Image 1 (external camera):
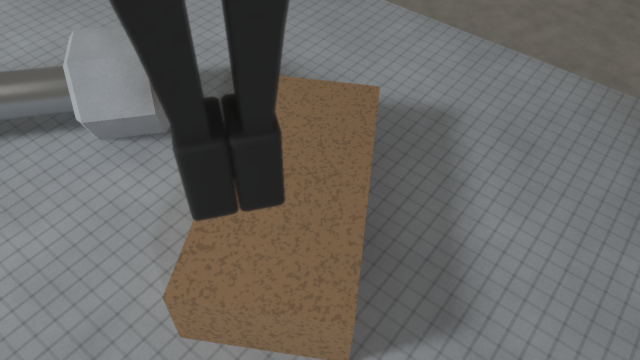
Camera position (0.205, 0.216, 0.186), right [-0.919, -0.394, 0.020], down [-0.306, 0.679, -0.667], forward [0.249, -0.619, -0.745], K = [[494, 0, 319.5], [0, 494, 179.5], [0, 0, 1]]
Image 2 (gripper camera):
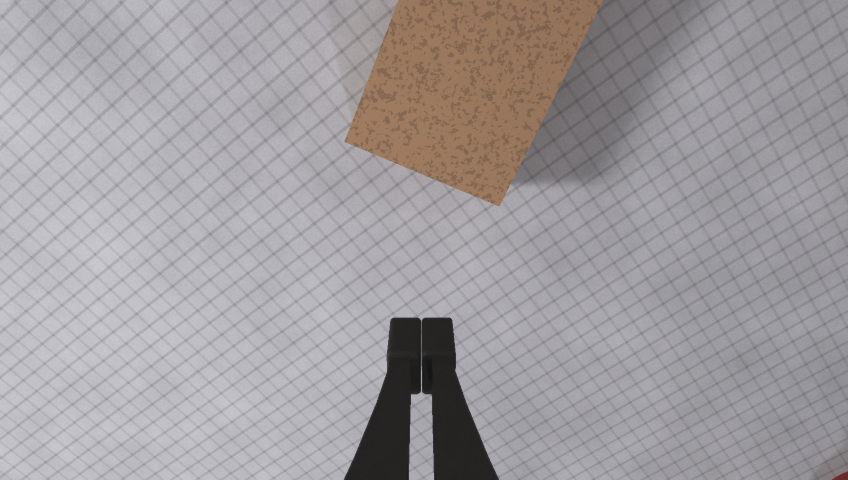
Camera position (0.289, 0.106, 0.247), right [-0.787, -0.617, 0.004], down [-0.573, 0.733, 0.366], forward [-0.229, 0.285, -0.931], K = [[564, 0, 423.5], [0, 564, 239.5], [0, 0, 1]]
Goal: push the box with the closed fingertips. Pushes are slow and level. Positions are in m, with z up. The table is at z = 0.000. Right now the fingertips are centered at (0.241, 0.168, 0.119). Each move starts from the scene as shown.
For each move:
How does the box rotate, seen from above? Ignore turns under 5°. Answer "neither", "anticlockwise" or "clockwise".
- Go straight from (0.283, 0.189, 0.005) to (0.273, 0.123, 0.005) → neither
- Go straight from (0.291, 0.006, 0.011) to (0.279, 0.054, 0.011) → neither
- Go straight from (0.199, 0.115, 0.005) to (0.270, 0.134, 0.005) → clockwise
